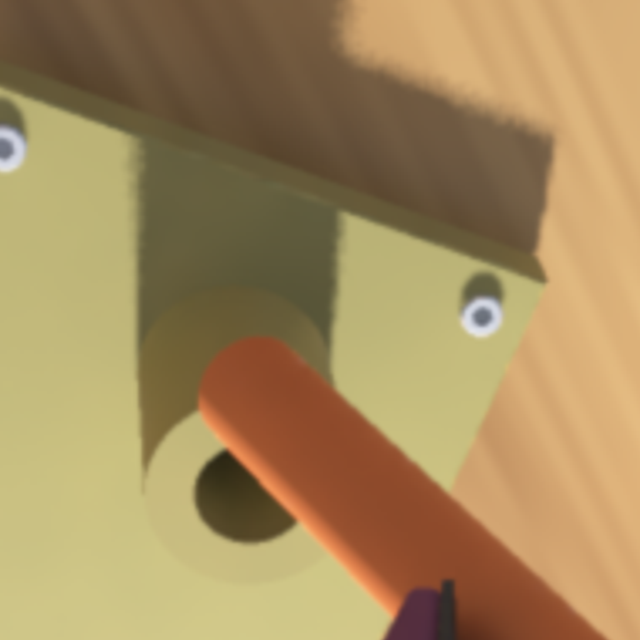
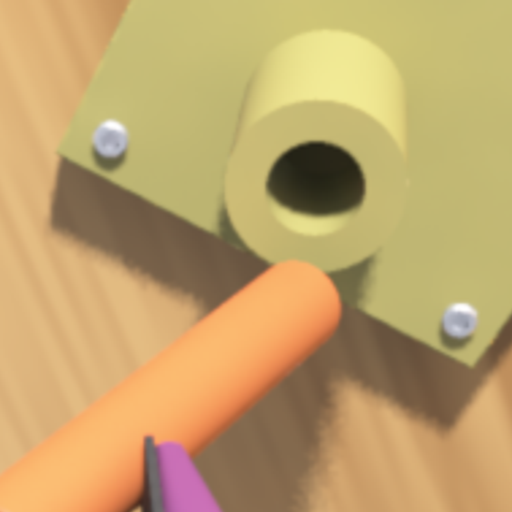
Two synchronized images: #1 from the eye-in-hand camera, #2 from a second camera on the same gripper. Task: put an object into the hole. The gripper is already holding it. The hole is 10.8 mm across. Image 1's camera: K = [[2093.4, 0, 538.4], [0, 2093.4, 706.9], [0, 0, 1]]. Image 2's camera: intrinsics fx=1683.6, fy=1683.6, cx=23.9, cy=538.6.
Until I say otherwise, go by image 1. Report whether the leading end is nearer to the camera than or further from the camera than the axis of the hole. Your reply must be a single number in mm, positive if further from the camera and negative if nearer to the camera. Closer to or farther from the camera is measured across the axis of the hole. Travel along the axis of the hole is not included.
-12.4
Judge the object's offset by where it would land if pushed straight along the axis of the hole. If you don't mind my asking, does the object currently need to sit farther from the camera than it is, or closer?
farther
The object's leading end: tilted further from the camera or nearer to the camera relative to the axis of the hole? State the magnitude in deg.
3° nearer
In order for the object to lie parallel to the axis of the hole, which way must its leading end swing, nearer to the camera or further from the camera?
Further
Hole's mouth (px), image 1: [251, 494]
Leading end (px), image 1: [251, 389]
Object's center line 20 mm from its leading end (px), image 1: [354, 490]
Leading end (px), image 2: [297, 305]
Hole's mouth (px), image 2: [315, 188]
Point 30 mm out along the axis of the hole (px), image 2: [302, 304]
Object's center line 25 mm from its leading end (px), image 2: [197, 388]
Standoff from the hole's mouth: 3.4 mm
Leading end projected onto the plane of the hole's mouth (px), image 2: [298, 292]
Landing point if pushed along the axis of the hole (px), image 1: [248, 372]
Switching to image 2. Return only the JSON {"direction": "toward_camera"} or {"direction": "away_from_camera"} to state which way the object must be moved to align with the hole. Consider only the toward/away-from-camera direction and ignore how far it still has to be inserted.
{"direction": "toward_camera"}
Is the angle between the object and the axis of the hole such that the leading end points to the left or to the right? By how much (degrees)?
21° right
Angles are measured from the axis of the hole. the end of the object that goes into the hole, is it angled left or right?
right
